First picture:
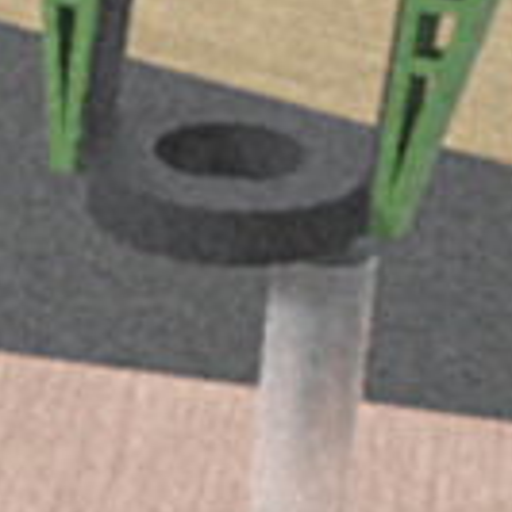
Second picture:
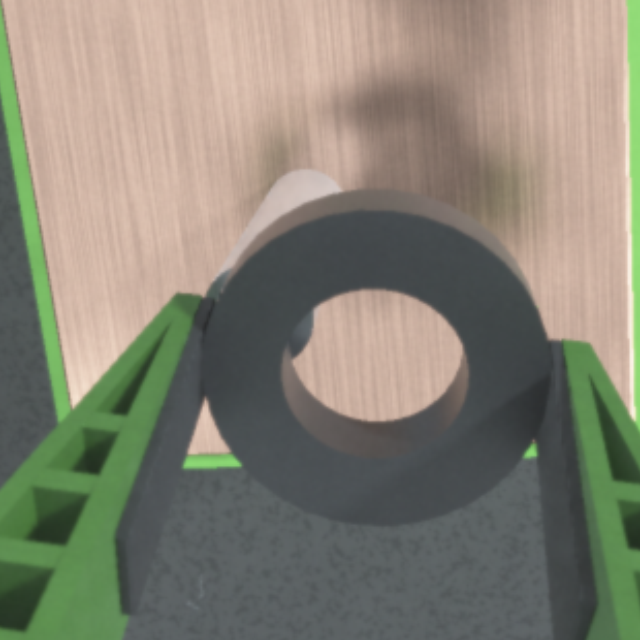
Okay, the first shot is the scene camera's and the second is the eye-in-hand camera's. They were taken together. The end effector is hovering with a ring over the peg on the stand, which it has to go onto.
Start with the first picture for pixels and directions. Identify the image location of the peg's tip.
(326, 243)
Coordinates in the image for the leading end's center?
(226, 207)
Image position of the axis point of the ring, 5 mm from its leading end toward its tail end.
(228, 171)
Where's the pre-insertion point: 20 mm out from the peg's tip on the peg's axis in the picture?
(341, 99)
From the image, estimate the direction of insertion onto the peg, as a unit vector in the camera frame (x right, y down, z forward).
[-0.06, 0.90, 0.42]
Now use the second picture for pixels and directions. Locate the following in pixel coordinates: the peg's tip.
(257, 316)
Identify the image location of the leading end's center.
(375, 343)
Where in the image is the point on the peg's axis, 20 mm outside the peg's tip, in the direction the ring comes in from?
(223, 394)
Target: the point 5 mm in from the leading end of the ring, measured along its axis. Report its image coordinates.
(374, 364)
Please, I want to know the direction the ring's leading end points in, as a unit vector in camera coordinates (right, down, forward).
[0.08, -0.29, 0.95]
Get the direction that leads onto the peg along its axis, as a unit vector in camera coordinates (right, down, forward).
[0.11, -0.25, 0.96]
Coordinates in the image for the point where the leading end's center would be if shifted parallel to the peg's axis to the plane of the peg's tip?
(376, 338)
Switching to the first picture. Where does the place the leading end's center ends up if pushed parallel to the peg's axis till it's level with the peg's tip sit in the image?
(225, 218)
